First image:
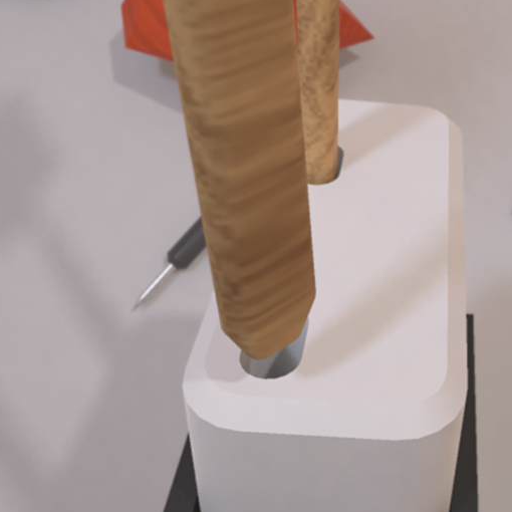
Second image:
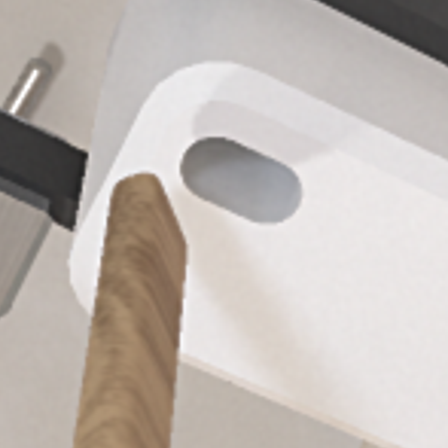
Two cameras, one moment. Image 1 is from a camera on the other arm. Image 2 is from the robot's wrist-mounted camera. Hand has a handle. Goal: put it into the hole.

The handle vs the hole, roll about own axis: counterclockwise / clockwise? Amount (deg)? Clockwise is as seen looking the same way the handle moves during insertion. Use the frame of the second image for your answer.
43.7° clockwise
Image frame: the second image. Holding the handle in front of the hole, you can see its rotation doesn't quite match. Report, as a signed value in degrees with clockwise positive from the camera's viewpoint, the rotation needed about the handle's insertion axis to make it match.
-43.7 degrees
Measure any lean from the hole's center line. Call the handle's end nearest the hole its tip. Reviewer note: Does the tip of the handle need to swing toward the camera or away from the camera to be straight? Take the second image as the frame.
The tip needs to swing 2.9° toward the camera.
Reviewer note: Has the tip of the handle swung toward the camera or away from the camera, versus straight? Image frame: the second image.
The tip has swung 2.9° away from the camera.
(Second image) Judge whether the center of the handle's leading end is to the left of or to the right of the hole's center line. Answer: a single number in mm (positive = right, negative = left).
-6.9
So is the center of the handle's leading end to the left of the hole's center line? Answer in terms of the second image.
Yes
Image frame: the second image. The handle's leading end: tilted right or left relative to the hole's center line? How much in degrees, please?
0.6° left
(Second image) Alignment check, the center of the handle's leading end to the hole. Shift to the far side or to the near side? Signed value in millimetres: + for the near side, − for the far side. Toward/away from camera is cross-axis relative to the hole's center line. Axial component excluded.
-1.0
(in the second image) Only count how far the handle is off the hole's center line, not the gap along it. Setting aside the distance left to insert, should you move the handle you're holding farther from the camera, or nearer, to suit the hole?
Farther
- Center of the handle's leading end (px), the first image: x=273, y=340
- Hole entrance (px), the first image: x=275, y=338
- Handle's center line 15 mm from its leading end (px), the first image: x=256, y=203
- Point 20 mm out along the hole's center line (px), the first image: x=267, y=173
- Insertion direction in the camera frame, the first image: [-0.09, 0.82, 0.56]
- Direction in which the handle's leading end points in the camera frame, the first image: [-0.04, 0.82, 0.57]
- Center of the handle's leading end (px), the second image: x=152, y=201
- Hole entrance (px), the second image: x=241, y=181
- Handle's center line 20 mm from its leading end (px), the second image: x=137, y=327
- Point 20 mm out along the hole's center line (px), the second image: x=230, y=311
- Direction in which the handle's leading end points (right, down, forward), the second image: [-0.01, -0.60, 0.80]
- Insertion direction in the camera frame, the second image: [0.00, -0.64, 0.77]
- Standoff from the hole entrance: 6.9 mm
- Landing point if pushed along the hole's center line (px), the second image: x=158, y=159
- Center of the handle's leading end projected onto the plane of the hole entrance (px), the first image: x=276, y=393
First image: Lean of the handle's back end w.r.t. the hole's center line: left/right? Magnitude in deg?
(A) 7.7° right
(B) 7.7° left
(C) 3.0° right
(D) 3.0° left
D
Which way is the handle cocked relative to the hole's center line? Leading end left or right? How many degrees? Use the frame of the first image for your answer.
3.0° right
